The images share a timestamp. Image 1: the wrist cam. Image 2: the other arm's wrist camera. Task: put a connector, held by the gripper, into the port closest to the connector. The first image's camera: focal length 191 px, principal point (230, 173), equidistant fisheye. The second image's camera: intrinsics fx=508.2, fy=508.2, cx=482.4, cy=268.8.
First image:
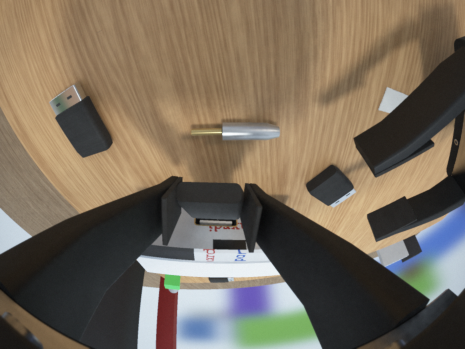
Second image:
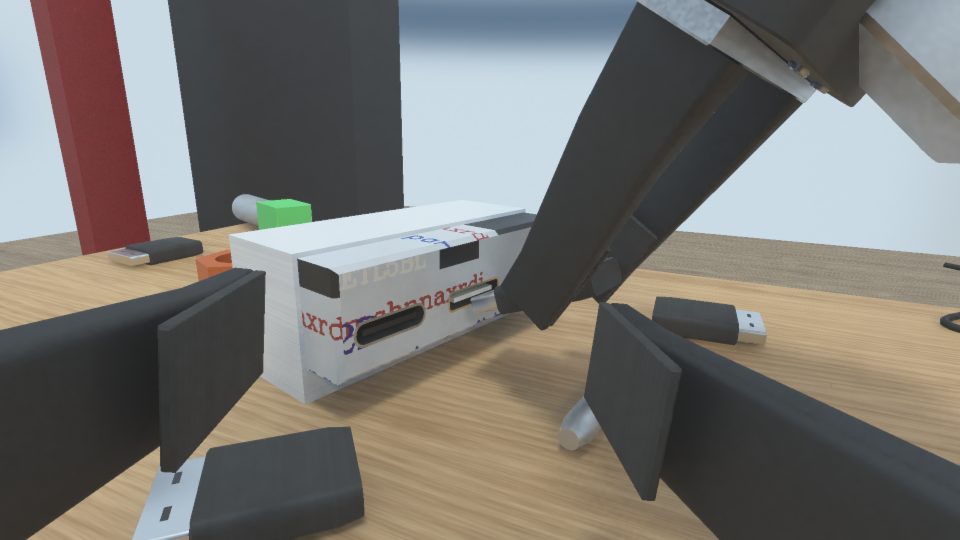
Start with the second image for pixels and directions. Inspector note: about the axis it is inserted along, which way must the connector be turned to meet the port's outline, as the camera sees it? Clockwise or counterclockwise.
counterclockwise
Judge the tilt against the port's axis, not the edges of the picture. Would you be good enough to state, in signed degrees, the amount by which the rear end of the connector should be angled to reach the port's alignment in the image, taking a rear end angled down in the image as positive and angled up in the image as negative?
+23°
